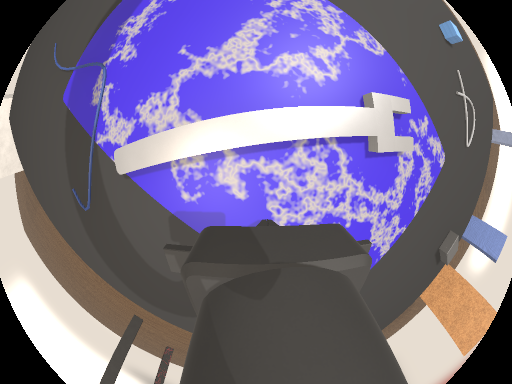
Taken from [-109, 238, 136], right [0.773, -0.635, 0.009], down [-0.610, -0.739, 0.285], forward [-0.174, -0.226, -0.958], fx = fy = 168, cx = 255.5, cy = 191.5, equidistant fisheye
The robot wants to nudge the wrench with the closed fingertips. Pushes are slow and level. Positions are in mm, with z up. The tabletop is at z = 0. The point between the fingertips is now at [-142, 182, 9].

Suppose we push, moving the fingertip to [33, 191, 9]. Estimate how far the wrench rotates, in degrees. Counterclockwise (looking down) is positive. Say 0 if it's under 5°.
14
